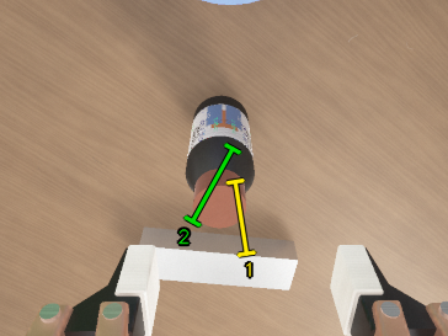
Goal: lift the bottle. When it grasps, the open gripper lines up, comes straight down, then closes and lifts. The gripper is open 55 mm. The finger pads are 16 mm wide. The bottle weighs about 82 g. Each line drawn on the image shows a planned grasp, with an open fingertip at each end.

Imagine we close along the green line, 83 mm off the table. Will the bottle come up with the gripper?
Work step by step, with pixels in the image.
Open fingertips: (192, 221) and (232, 148)
Way in: clear.
The fingers overlap it by 20 mm from their tips.
Width at the pads: 29 mm
Once gripped, the pads press on it about 15° from head-on.
Weight: about 82 g
Center of mass: (220, 152), 4 mm horizontally from the middle of where it's gripped
The pads can hold that.
Answer: Yes.
